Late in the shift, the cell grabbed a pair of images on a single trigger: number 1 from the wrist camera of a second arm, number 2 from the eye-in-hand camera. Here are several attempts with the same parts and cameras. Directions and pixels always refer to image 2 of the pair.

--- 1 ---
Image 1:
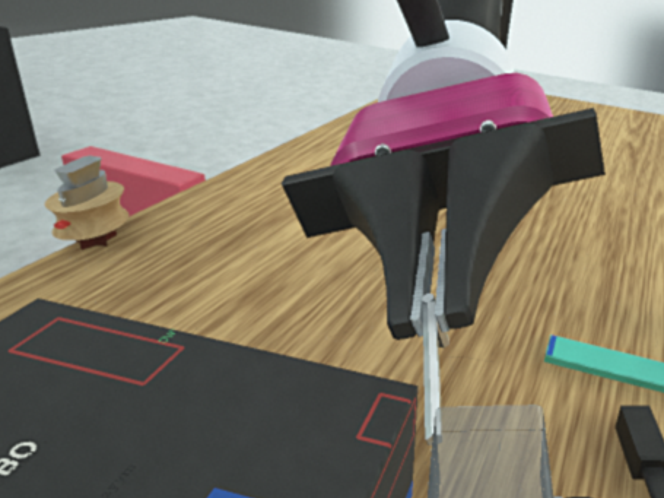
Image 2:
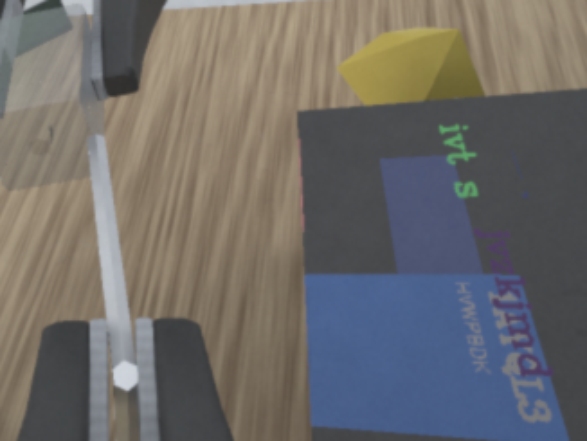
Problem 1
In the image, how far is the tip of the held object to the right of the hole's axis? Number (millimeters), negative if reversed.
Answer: 9

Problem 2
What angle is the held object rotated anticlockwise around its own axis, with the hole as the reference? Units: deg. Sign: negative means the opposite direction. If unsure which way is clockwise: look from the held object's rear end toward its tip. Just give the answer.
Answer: -12

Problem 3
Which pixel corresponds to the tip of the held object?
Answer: (95, 140)

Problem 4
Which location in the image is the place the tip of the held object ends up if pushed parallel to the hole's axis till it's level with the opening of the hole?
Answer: (95, 138)

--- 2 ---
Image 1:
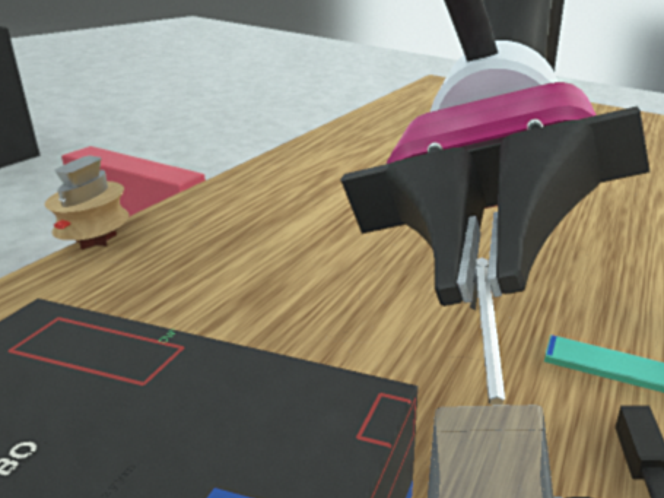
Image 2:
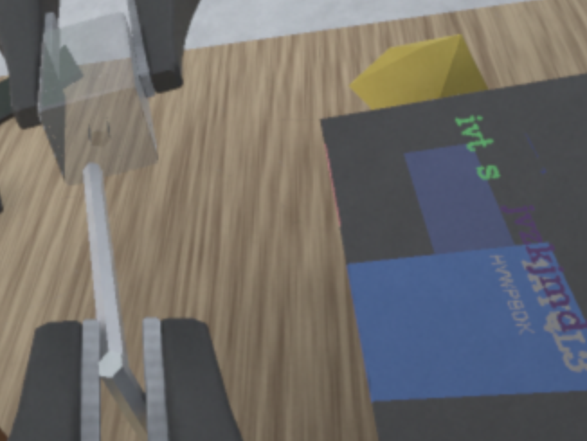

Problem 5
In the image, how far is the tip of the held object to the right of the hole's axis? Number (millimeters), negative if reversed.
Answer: -1

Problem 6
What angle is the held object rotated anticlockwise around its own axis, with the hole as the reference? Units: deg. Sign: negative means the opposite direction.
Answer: 8

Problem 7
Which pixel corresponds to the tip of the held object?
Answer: (92, 169)

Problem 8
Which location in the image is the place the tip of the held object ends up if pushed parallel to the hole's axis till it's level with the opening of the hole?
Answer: (91, 138)

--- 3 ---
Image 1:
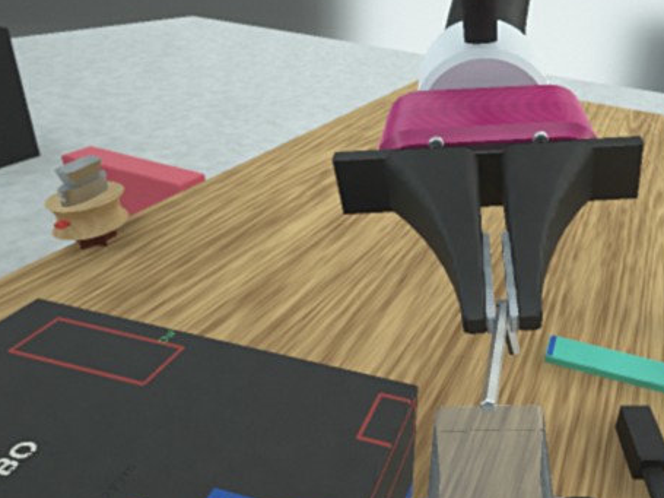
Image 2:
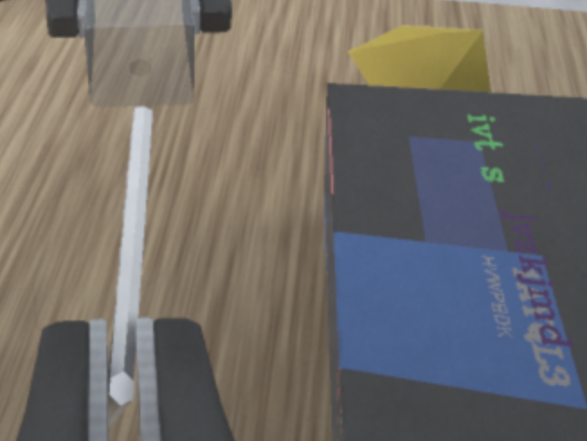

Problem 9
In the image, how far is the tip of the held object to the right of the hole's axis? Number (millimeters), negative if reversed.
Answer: 0

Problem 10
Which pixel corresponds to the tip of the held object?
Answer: (142, 111)

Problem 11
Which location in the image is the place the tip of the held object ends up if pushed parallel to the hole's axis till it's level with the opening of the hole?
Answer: (141, 74)

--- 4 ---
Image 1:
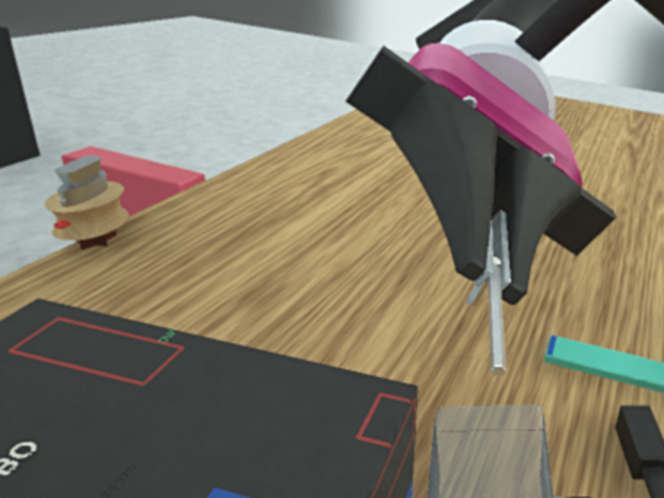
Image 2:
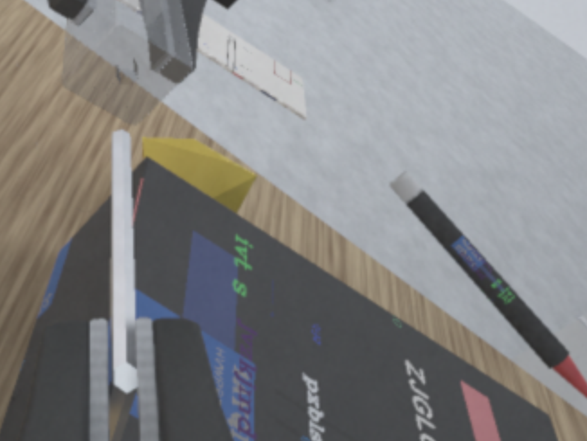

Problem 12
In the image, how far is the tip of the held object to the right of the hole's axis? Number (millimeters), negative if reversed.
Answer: -1

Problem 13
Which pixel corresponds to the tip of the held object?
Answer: (120, 135)

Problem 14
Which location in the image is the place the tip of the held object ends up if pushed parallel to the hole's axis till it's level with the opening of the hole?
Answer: (118, 72)

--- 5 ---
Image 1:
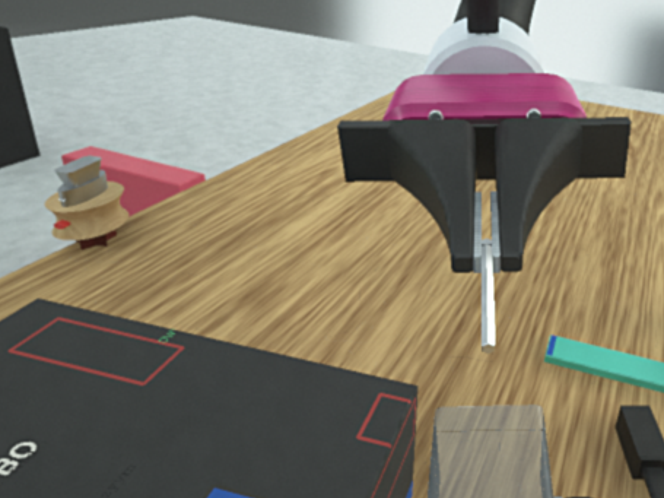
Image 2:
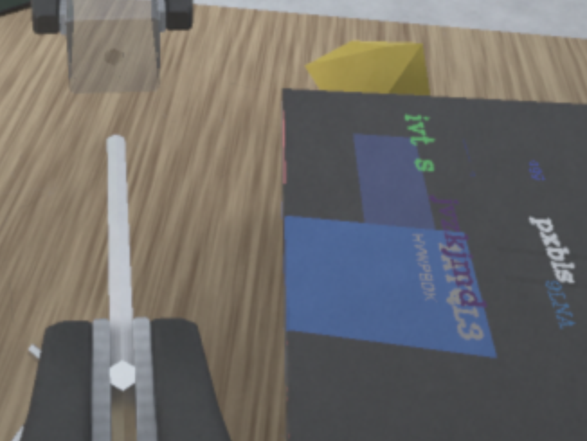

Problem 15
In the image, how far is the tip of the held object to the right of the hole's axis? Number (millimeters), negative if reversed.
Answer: 0

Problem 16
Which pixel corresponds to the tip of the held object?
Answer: (116, 140)

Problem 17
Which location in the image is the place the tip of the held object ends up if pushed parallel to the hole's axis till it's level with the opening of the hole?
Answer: (113, 57)

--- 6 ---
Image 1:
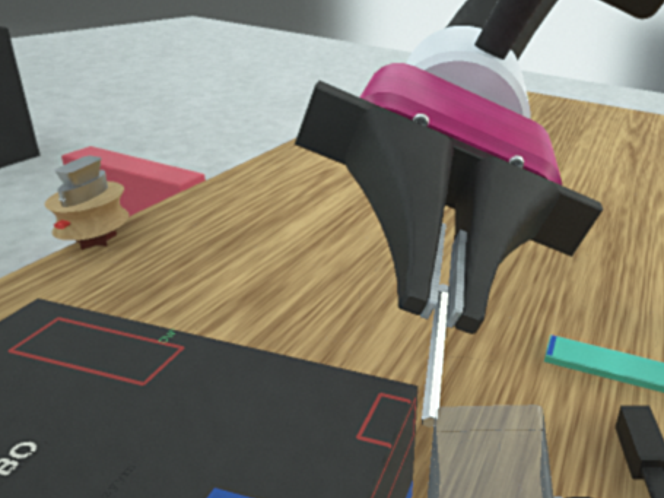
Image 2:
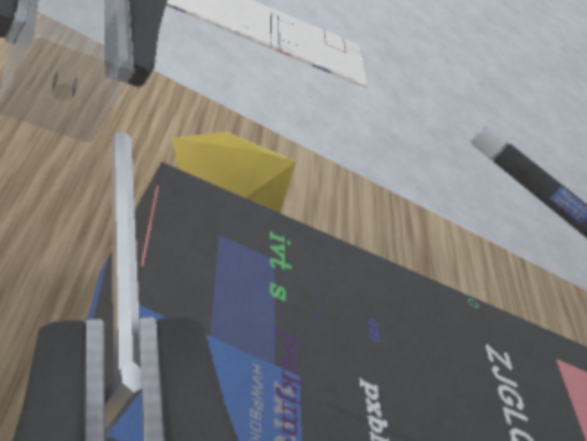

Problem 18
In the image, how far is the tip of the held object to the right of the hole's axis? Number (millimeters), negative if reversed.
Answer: 9

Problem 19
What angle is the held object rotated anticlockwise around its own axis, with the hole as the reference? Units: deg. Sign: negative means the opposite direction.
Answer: 3

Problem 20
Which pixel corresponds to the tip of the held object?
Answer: (121, 137)

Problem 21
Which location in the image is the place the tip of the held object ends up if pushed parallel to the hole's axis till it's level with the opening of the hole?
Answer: (120, 116)
